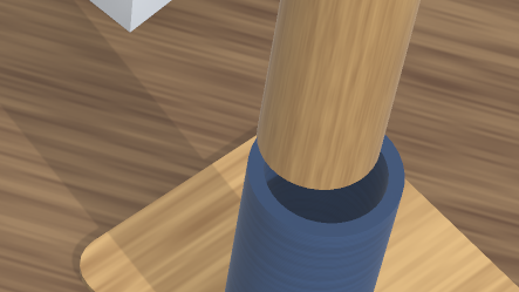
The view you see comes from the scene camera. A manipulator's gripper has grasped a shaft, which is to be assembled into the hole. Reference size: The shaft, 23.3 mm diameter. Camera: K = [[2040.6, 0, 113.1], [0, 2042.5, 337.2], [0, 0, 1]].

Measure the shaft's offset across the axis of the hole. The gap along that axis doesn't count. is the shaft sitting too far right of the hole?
no

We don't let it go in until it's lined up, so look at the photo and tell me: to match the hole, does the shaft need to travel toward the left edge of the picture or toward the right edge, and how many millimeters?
Toward the right edge, 3 mm

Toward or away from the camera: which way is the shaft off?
Toward the camera

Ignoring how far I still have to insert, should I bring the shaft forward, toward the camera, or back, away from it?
I should bring it back.

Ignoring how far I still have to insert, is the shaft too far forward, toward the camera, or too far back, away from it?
It's too far forward.
